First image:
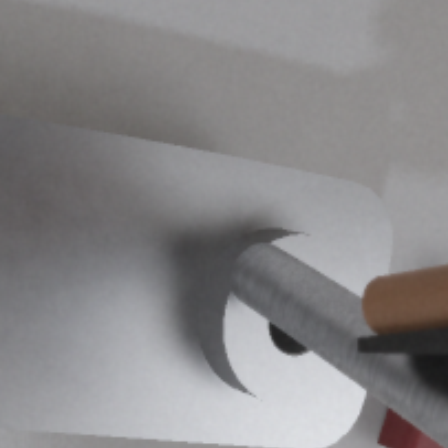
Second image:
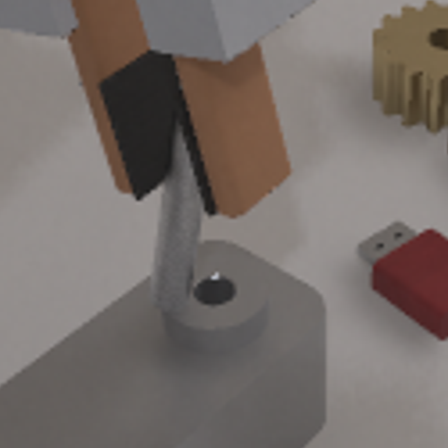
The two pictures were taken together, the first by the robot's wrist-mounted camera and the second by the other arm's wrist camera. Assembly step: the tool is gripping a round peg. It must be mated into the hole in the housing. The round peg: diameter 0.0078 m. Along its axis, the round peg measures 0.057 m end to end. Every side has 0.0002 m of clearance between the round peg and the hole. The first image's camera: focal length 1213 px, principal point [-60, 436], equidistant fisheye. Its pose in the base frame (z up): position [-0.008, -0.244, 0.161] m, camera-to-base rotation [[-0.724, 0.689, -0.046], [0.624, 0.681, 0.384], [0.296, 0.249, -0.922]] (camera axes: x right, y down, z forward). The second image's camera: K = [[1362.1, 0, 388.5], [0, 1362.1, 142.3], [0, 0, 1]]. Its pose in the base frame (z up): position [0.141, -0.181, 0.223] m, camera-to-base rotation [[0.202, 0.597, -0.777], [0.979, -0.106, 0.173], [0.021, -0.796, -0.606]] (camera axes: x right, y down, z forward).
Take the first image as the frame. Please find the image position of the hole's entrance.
[298, 321]

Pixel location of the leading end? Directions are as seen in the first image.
[259, 274]

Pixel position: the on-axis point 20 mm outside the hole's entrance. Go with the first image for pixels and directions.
[398, 352]

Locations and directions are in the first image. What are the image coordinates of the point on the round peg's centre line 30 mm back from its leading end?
[413, 376]

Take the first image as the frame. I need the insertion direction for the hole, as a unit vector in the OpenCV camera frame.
[-0.30, -0.25, 0.92]

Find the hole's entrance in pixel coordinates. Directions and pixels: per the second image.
[214, 290]

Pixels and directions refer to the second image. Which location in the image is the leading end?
[169, 296]

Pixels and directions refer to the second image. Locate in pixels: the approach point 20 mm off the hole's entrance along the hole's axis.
[208, 211]

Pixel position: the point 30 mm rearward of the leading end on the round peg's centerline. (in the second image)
[185, 187]

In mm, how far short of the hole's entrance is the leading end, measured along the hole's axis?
0.9 mm

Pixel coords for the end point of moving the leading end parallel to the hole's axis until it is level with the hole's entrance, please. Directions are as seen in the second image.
[169, 299]

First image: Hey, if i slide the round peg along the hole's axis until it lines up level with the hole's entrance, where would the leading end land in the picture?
[255, 273]

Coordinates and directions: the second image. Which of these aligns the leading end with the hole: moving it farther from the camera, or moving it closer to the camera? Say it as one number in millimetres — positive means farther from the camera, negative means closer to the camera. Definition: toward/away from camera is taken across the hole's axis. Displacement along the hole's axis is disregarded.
1.3

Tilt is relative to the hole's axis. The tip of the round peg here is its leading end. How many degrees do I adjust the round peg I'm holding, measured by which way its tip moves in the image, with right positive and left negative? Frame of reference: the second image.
9°

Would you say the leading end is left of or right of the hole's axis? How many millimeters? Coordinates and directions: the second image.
Left, 8.8 mm

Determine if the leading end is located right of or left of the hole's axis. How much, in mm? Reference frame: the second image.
Left, 8.8 mm

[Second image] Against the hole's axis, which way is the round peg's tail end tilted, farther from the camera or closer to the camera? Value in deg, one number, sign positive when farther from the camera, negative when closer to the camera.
-7

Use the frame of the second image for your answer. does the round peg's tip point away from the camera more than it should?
yes
